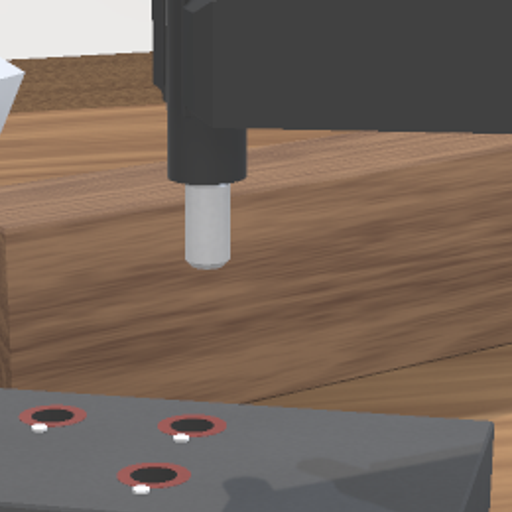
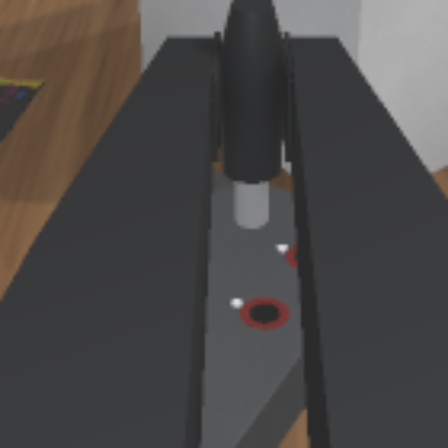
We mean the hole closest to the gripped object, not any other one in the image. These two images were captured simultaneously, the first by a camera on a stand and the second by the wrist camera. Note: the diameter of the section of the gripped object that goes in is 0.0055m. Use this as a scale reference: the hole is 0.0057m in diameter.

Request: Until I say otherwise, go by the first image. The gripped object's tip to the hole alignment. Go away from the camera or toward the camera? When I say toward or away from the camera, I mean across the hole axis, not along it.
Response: Away
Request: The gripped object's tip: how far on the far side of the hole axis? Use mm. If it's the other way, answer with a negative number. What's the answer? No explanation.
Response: -2
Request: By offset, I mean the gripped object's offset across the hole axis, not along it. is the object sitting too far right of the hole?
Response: yes
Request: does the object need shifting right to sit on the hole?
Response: no
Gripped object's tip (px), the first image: (207, 265)
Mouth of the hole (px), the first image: (192, 425)
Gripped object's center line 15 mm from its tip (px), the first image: (207, 143)
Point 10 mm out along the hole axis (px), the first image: (191, 351)
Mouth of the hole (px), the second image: (264, 313)
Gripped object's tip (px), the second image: (251, 222)
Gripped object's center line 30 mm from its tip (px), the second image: (252, 62)
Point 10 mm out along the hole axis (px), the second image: (265, 270)
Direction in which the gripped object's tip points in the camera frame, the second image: [0.00, 0.90, 0.44]
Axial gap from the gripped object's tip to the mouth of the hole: 22 mm
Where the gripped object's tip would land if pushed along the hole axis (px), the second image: (251, 318)
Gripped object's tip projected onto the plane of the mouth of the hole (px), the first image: (208, 430)
